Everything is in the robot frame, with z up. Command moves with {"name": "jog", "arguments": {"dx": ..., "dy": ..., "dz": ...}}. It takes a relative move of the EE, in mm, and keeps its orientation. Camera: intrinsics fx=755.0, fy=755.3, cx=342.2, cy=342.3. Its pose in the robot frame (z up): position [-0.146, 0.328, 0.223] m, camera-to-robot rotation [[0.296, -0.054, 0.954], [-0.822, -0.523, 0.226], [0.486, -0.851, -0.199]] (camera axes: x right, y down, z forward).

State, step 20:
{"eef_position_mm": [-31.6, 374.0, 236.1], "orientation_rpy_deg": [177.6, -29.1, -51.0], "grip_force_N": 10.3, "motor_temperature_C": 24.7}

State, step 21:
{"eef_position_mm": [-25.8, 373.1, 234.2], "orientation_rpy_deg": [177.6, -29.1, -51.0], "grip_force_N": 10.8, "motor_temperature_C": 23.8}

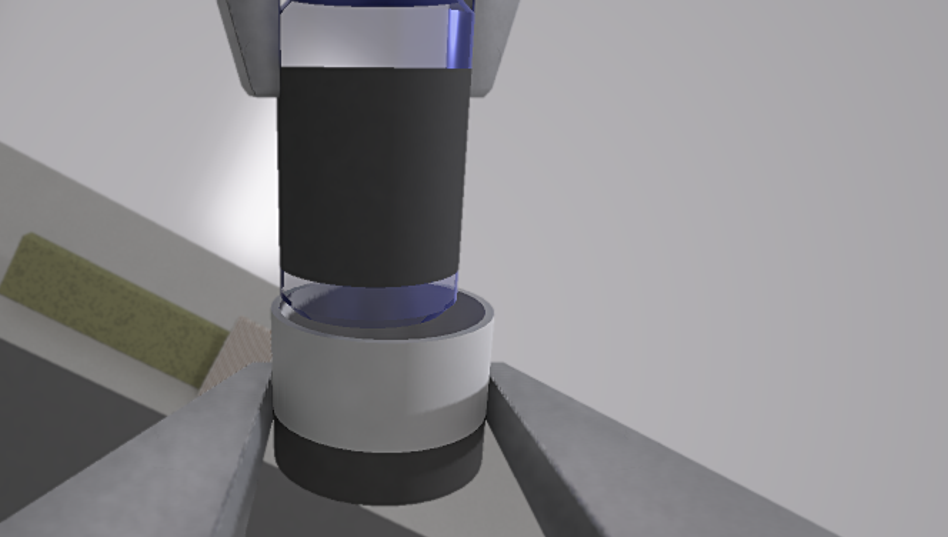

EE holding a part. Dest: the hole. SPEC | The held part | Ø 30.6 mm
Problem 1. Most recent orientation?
[177.6, -29.1, -51.0]
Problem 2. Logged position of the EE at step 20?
[-31.6, 374.0, 236.1]
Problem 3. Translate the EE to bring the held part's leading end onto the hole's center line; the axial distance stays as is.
{"name": "jog", "arguments": {"dx": 4.1, "dy": -0.8, "dz": 1.6}}
